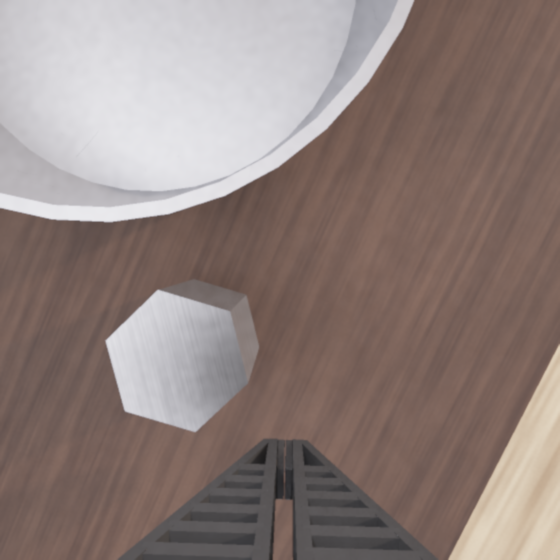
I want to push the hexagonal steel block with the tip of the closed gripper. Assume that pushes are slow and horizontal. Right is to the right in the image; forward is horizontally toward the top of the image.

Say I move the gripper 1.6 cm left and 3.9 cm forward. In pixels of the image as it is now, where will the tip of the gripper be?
(230, 324)

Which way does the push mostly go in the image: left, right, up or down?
up

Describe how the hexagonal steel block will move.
It slides, and turns counterclockwise by about 45° (seen from above).

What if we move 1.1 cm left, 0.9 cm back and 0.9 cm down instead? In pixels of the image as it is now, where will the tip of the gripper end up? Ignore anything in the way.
(250, 464)

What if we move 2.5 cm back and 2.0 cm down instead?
(285, 491)
